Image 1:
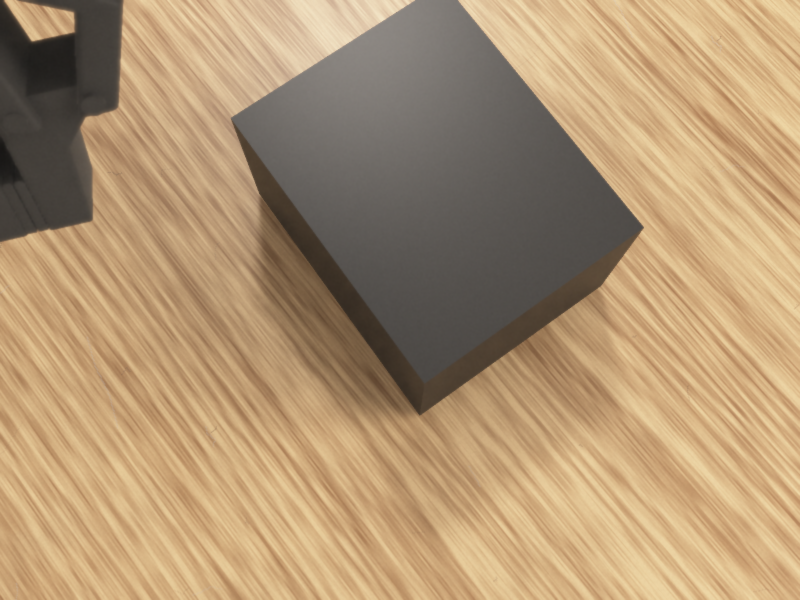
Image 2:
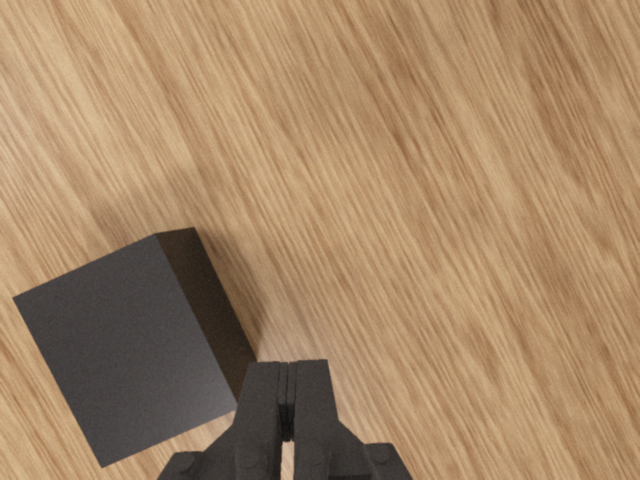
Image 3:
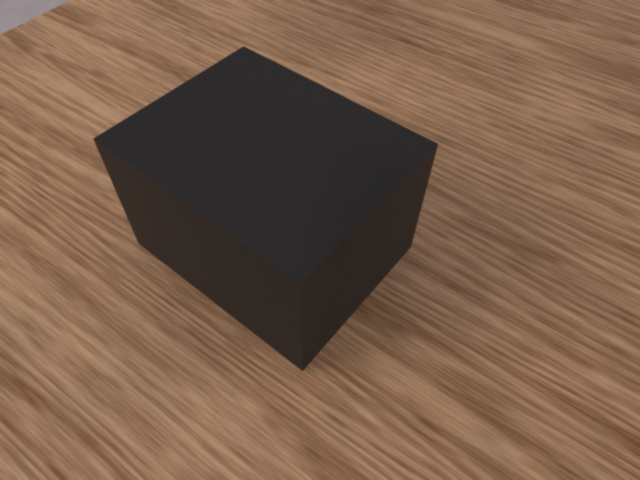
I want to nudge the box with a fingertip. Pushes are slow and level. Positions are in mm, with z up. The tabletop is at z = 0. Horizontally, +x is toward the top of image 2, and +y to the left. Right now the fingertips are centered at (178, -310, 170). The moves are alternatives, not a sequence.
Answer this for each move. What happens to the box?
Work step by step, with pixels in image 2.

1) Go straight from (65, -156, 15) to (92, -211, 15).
Center of mass: (153, 333)
Path: (93, 437) to (168, 401)
Looking along the push, its line passes 51 mm right of the center of mass.
Pushing on the right turns it counterclockwise.
Answer: It slides, and turns counterclockwise by about 20° (seen from above).

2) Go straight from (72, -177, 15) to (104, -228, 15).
Center of mass: (153, 333)
Path: (121, 428) to (191, 386)
Looking along the push, its line passes 48 mm right of the center of mass.
Pushing on the right turns it counterclockwise.
Answer: It slides, and turns counterclockwise by about 35° (seen from above).
